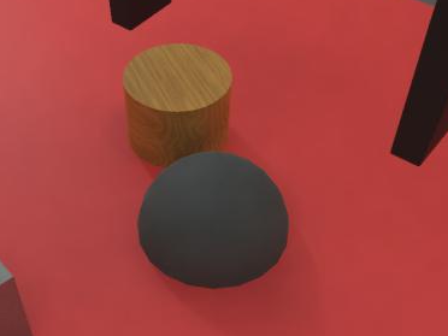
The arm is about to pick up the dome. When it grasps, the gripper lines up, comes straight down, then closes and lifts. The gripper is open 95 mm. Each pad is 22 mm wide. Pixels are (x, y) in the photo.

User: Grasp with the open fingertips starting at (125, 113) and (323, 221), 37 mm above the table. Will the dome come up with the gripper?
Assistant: No
